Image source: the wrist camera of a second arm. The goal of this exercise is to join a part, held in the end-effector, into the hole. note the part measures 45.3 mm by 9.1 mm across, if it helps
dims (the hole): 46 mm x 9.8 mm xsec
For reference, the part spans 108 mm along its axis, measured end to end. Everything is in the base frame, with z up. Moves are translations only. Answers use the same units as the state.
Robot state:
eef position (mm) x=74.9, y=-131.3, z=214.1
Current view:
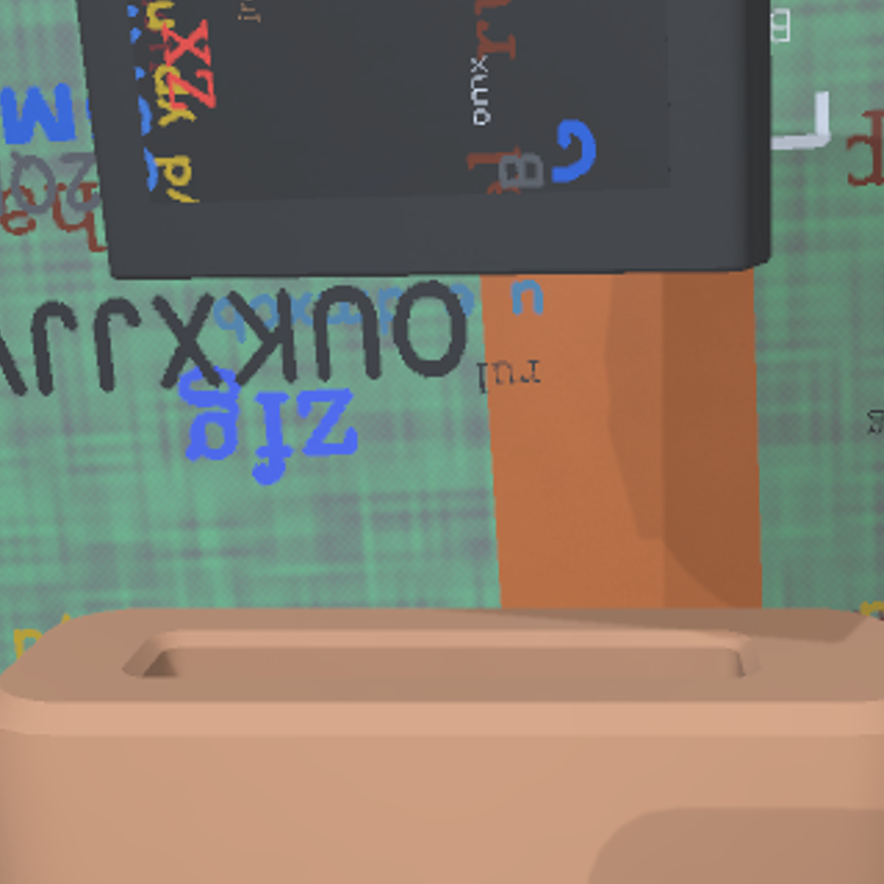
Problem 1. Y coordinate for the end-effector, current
-131.3 mm

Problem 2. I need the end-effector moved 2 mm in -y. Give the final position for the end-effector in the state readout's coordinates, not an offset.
x=74.9, y=-133.3, z=214.1
